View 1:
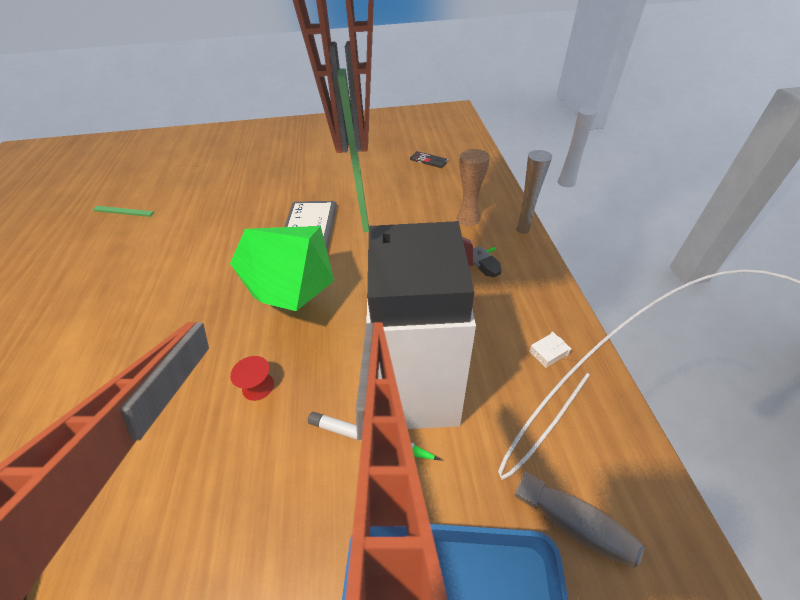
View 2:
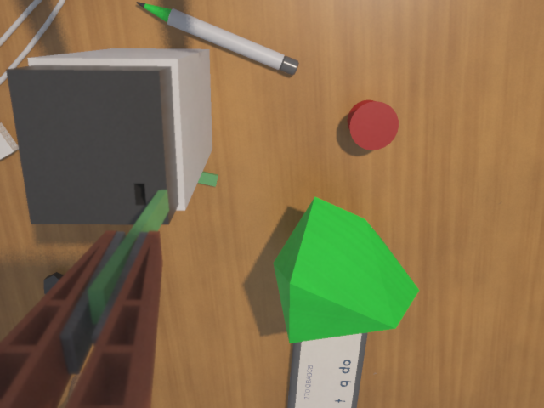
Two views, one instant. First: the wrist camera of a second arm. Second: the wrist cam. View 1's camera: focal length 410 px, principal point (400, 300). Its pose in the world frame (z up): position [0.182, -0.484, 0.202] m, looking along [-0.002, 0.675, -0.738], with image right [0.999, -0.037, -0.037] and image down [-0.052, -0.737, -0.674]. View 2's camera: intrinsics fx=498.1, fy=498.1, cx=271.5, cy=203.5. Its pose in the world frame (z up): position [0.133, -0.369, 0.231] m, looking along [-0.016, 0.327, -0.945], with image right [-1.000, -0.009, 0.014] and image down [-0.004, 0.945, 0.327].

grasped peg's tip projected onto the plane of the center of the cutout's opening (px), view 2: (168, 193)
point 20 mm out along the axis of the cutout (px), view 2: (124, 214)

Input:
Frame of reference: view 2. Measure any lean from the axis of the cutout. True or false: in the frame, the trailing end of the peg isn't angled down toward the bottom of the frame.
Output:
True
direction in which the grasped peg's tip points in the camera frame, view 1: [0.06, 0.64, 0.77]

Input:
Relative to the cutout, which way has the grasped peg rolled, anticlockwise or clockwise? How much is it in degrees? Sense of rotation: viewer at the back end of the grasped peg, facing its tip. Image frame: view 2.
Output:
anticlockwise, 2°

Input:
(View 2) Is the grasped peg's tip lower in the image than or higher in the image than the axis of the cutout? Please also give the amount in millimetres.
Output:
0 mm
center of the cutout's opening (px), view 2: (139, 194)

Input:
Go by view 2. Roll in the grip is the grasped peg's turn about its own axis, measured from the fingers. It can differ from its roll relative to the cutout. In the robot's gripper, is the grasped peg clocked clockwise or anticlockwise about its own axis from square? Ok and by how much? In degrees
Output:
anticlockwise, 2°
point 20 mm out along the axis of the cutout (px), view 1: (383, 205)
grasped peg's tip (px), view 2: (163, 200)
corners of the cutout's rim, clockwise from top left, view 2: (133, 183), (144, 183), (146, 205), (135, 205)
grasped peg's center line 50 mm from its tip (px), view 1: (351, 134)
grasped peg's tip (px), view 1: (366, 227)
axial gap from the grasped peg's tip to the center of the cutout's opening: 8 mm
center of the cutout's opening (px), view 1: (386, 238)
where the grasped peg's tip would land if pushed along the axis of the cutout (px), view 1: (367, 239)

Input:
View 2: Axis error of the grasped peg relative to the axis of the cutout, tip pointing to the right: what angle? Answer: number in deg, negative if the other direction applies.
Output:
-1
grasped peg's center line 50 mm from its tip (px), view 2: (128, 258)
